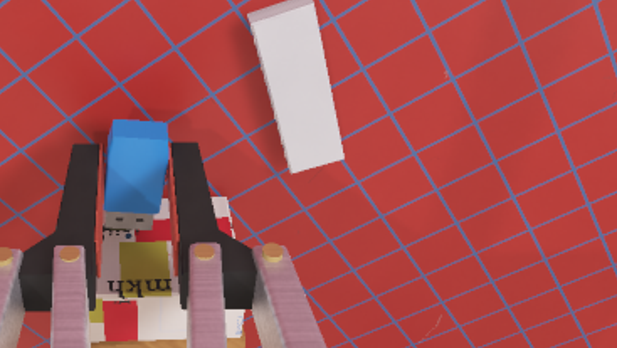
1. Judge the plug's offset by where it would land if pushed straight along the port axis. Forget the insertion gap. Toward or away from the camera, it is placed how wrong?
Too much toward the camera
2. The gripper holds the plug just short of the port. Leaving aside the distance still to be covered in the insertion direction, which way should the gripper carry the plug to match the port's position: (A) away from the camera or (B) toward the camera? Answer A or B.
A
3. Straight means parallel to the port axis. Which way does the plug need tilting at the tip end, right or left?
Right
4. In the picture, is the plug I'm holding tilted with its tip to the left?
Yes
